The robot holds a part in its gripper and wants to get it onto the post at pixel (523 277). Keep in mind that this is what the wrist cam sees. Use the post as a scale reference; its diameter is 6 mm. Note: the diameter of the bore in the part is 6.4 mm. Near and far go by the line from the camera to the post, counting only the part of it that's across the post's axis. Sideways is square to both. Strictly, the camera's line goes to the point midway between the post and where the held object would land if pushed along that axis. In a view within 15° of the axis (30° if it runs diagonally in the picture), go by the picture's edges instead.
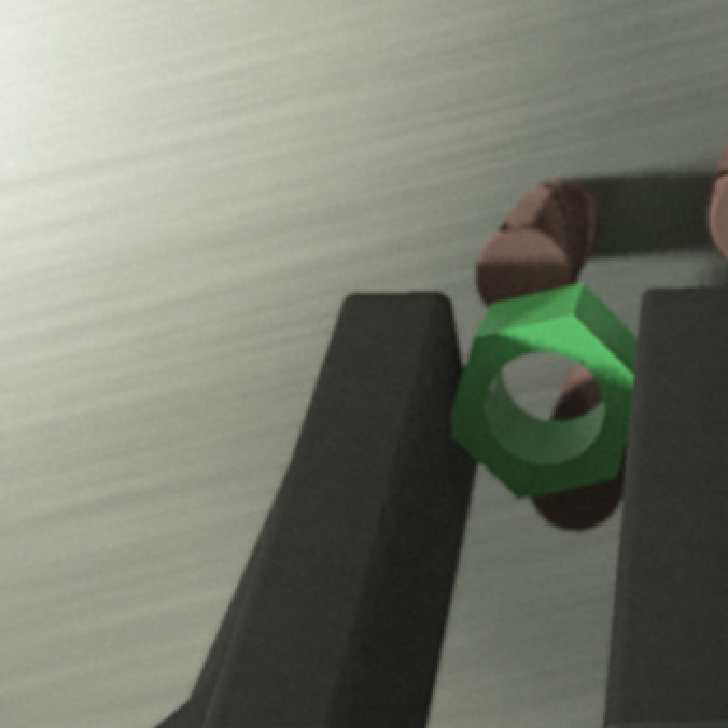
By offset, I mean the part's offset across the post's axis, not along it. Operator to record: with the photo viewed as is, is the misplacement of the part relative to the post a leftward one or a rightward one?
Rightward
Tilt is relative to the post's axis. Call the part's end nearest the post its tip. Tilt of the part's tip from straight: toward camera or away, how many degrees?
Toward, 4°
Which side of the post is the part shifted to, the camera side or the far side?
The far side, 3.7 mm.
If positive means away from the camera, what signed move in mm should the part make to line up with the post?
-3.7 mm
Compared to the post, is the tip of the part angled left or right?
Left.
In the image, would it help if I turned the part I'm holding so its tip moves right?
Yes
